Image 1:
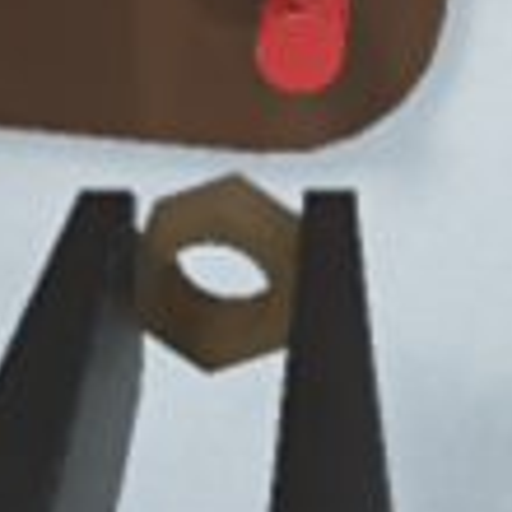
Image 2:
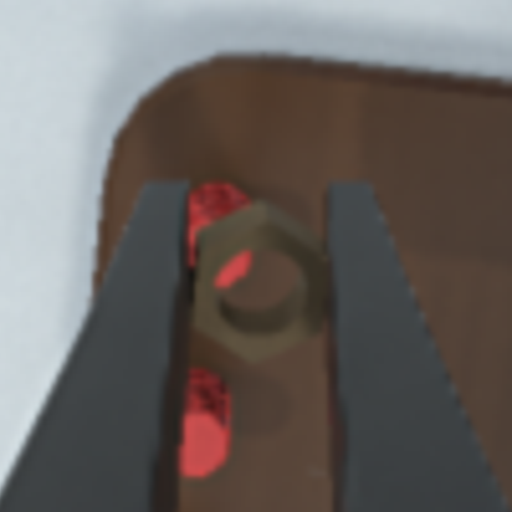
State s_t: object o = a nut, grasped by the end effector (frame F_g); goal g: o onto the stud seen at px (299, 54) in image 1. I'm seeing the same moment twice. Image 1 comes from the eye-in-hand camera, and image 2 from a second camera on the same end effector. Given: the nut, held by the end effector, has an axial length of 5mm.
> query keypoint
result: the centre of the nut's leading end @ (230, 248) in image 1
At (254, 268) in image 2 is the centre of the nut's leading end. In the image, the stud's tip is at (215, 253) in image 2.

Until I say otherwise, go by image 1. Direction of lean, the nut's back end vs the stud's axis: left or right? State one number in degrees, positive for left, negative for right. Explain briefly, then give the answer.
Leading end at (230, 248)
10 mm back along its center line: (197, 344)
If it were straight, that would be at (214, 344)
The difference has a component of 16.8 px left
At about 17.68 px/mm, that's 16.8 / 17.68 = 1.0 mm
Its back end leans asin(1.0 / 10) = 6° that way, so its leading end points right
Answer: +6
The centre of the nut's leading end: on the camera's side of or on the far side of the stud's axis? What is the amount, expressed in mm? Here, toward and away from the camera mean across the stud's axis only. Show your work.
Image 1: leading end at (230, 248), stud at (299, 54)
Image 2: leading end at (254, 268), stud at (215, 253)
Let g be the gap along the axis, d the offset away from image 1's camera, and s the offset to the right in image 1
s ≈ -2.6 mm
In image 1 it looks 12.0 mm out along the axis: 0.46 g + 0.89 d + 0.02 s = 12.0
In image 2 it looks 0.9 mm out along the axis: 0.35 g - 0.93 d - 0.08 s = 0.9
Solving: g = 16.0 mm, d = 5.3 mm
Answer: far side, 5.3 mm
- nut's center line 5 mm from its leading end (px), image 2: (260, 292)
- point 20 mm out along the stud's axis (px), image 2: (208, 350)
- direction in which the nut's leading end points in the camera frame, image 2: [-0.10, -0.23, 0.97]
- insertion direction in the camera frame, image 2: [0.00, -0.24, 0.97]
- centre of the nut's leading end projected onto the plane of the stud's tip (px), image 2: (256, 196)
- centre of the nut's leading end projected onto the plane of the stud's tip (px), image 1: (250, 119)
